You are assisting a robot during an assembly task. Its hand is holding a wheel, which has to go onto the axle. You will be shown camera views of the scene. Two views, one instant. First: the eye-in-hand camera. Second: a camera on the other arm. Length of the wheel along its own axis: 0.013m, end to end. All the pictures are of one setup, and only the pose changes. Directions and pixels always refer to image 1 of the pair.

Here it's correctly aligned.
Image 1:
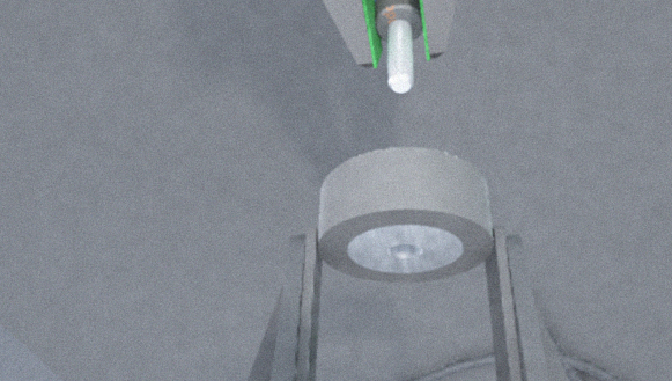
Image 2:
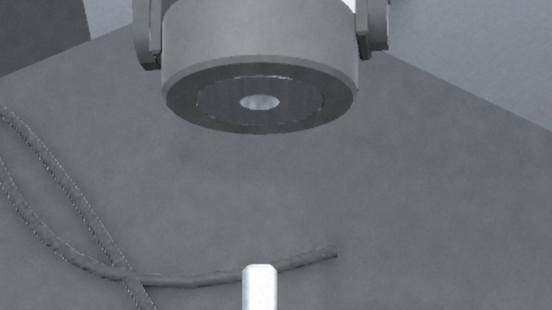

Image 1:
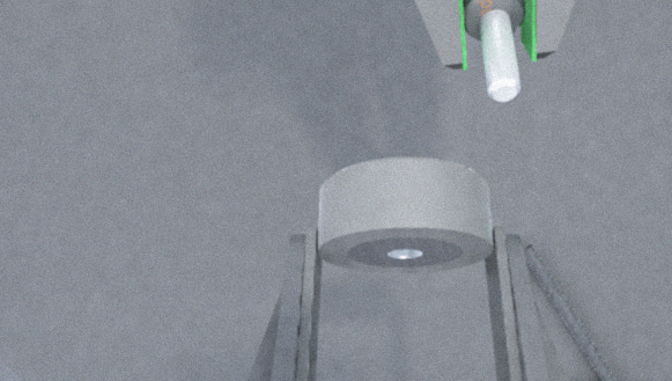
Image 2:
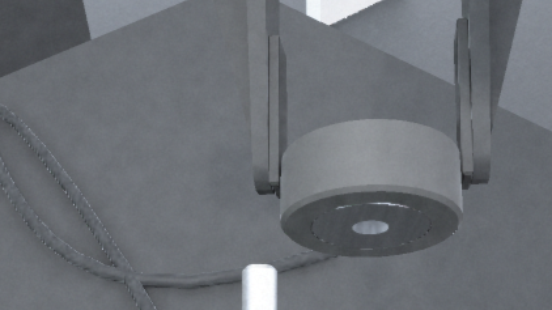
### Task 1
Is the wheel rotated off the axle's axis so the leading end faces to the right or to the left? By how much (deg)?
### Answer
1° right

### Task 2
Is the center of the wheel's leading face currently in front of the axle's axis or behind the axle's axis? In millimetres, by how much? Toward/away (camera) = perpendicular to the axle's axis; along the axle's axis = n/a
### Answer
13.9 mm behind

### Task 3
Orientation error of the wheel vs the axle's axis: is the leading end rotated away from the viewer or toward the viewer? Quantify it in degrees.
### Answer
9° toward
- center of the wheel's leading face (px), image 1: (403, 191)
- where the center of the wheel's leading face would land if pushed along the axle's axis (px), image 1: (402, 150)

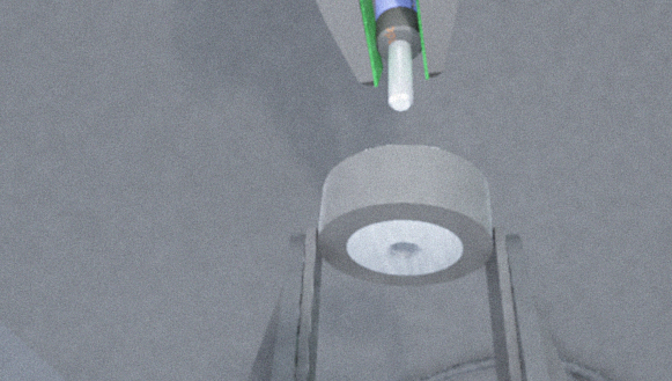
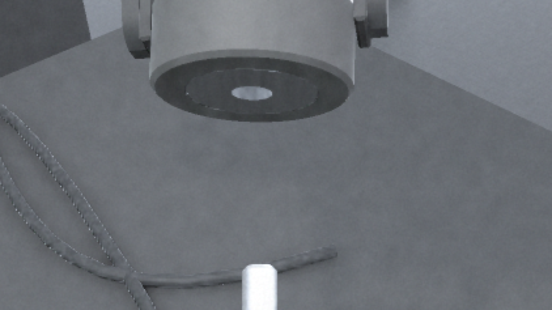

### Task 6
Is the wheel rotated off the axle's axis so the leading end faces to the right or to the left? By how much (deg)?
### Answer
2° right

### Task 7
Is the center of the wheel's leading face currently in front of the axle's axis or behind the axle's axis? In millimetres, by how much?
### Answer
5.2 mm in front

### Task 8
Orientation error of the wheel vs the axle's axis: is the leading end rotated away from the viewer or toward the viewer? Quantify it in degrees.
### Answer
3° away
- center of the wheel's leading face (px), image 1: (405, 194)
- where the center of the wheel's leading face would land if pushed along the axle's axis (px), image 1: (402, 89)

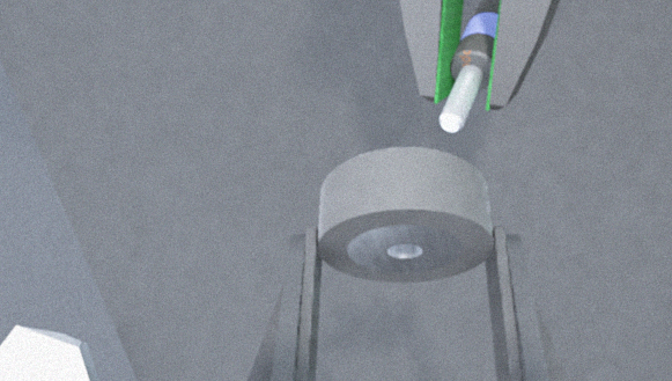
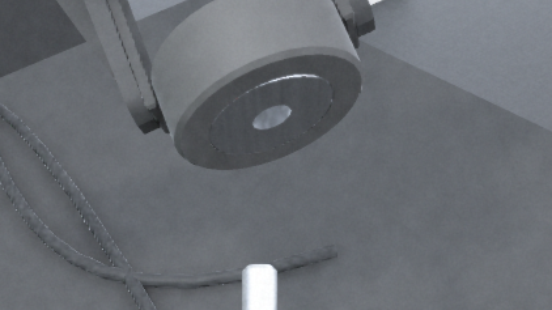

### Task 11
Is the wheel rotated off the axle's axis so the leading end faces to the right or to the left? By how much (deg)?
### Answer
22° left

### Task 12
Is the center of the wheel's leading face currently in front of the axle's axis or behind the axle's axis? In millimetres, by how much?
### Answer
2.7 mm in front

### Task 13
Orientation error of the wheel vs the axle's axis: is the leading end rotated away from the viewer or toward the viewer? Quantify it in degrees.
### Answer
1° toward
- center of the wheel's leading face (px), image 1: (403, 193)
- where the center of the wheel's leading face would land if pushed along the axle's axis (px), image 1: (440, 111)

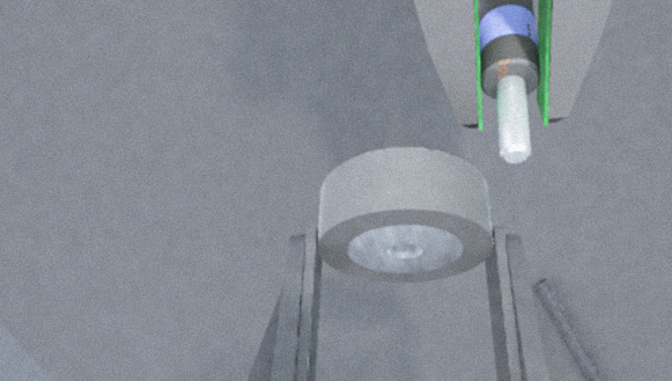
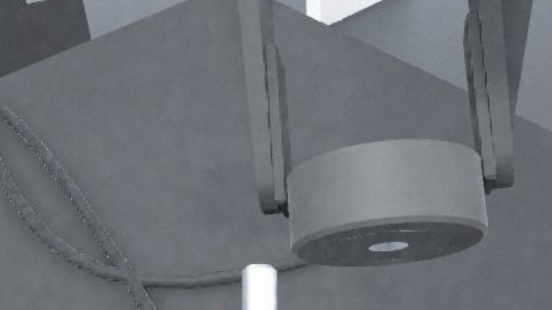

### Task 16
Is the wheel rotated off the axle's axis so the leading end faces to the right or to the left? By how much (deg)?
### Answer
4° left

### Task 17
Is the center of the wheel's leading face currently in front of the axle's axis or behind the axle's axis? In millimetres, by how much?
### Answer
5.6 mm behind

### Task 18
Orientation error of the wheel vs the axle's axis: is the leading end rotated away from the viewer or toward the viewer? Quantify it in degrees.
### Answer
1° toward
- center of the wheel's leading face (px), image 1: (403, 193)
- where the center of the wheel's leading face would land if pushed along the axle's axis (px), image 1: (404, 175)
